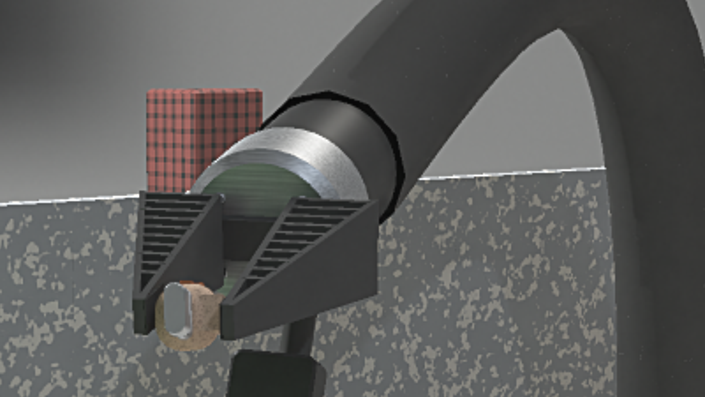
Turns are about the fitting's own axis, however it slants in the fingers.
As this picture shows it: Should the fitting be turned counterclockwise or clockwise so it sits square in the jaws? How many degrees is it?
7° clockwise
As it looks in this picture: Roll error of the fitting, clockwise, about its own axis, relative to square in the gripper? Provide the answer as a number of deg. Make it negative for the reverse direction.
-7
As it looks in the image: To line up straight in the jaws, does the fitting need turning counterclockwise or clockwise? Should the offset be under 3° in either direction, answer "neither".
clockwise
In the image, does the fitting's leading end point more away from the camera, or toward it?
toward
